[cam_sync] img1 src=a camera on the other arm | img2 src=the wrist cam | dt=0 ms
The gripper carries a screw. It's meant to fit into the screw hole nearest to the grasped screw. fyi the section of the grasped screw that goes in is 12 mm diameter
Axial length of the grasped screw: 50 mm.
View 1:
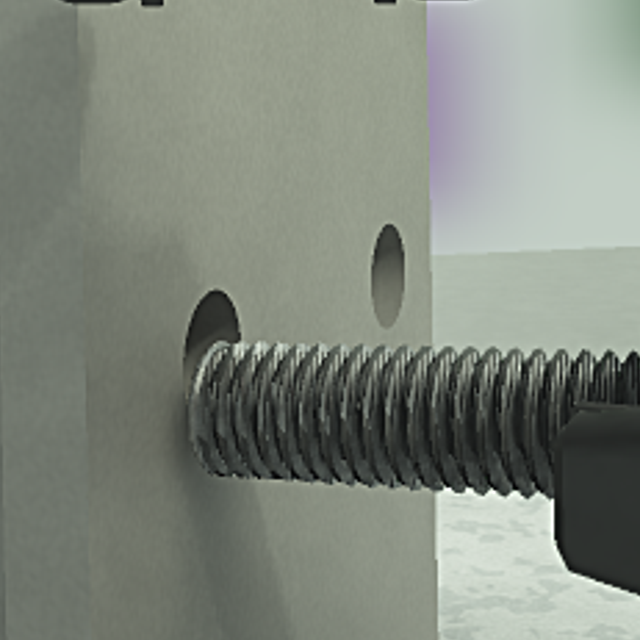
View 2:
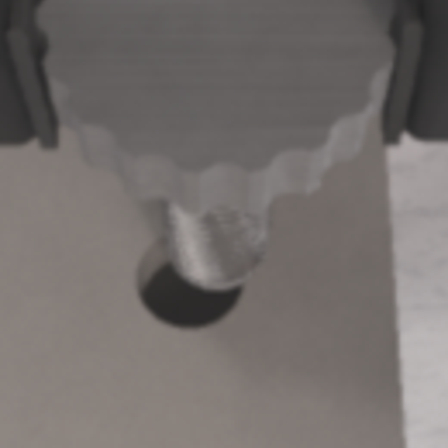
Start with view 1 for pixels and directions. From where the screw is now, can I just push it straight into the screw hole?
No. Swing the screw's tail end 2.4° down in the image and 2.1° away from the camera, pivoting on its tip. Move the screw 0.43 cm up in the image and 0.22 cm away from the camera. Then slide it straight in.
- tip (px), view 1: [216, 408]
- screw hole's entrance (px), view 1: [213, 358]
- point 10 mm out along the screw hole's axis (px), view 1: [315, 366]
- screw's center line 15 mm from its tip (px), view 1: [374, 415]
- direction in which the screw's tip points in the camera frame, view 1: [-0.89, 0.06, 0.45]
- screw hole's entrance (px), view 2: [189, 277]
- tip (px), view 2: [217, 242]
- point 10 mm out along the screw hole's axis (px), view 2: [185, 241]
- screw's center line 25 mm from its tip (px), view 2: [217, 147]
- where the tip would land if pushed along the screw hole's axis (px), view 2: [217, 248]
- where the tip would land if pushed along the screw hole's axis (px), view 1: [199, 406]
